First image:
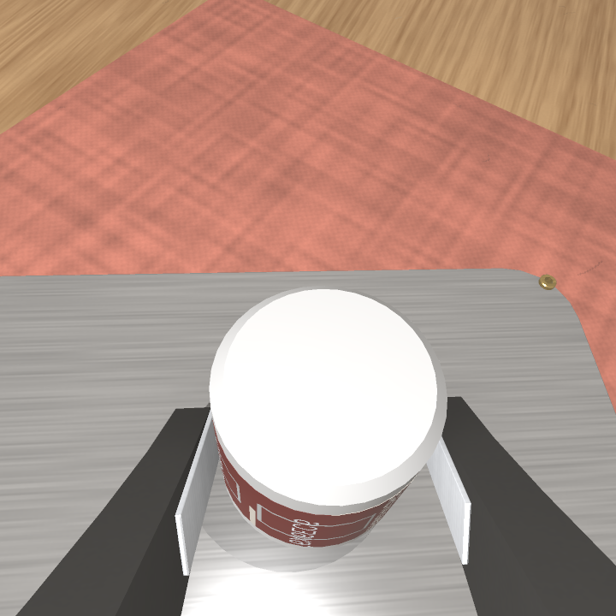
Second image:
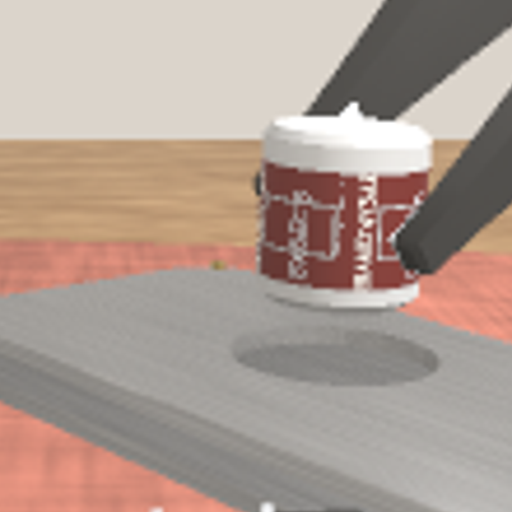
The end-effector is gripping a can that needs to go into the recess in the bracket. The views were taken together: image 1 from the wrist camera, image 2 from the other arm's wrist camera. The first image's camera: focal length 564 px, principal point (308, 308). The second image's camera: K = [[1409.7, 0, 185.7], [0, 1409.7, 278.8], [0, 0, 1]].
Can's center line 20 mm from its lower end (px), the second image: (342, 201)
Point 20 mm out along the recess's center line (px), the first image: (294, 424)
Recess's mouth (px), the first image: (289, 459)
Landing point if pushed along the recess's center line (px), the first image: (306, 474)
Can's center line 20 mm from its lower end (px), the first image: (320, 418)
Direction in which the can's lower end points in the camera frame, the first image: [-0.07, 0.54, 0.84]
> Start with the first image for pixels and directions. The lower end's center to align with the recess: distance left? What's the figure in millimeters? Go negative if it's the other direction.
4
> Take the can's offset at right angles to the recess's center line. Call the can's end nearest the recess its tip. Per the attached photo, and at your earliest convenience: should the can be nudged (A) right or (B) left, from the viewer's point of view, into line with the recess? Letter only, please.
B
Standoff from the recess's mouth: 11 mm
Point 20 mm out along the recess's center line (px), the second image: (340, 259)
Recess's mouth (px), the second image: (333, 353)
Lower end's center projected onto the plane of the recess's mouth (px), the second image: (332, 347)
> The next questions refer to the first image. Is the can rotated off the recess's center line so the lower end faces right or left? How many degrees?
0°
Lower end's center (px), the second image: (335, 295)
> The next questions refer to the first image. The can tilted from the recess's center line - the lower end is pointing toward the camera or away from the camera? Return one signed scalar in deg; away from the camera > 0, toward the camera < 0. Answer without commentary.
0
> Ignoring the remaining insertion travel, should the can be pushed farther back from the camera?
Yes.
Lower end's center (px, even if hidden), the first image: (311, 457)
